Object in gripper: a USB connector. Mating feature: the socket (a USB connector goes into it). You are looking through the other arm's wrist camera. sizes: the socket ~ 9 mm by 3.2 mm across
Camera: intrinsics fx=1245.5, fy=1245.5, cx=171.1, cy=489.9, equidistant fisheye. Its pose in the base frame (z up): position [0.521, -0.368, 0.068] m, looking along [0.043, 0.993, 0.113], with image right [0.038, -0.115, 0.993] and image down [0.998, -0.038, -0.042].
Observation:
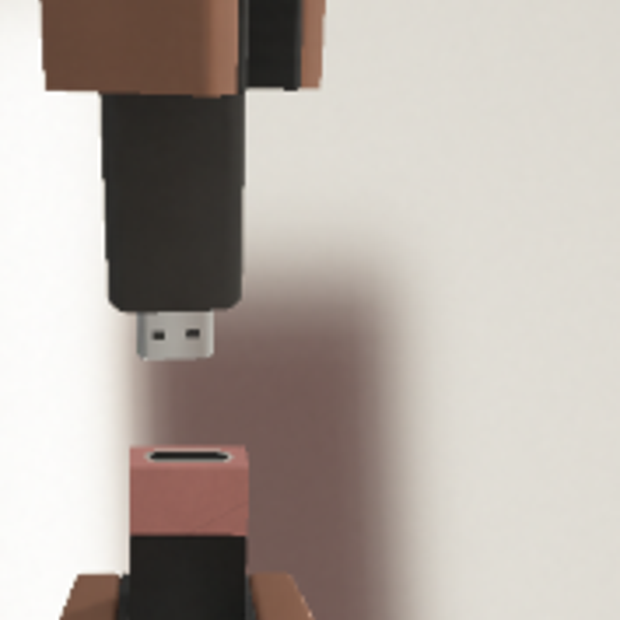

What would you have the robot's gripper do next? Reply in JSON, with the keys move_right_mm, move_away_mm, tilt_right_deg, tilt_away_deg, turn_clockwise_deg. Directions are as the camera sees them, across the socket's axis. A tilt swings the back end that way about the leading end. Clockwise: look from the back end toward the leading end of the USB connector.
{"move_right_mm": 1.6, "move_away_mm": 0.7, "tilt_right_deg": 1, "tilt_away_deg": 18, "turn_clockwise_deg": 2}
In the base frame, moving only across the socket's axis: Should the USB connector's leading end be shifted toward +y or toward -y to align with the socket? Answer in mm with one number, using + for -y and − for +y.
-0.4
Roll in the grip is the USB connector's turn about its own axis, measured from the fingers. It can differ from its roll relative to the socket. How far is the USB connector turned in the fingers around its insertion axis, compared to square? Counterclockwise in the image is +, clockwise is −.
32°
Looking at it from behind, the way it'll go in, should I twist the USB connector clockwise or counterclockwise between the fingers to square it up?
clockwise
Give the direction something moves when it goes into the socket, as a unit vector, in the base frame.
[0.95, 0.32, -0.01]
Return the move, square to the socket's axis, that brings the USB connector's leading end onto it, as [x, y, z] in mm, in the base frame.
[-0.1, 0.4, 1.7]
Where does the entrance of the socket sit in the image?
(188, 456)
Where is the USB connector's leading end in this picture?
(175, 354)
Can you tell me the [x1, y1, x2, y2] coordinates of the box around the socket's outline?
[149, 452, 227, 461]
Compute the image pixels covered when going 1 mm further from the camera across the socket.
2.9
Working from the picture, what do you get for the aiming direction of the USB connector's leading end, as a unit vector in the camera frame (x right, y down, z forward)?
[0.01, 0.78, 0.62]
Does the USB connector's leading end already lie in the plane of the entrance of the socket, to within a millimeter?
no
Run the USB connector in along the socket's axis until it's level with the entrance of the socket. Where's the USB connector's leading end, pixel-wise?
(174, 458)
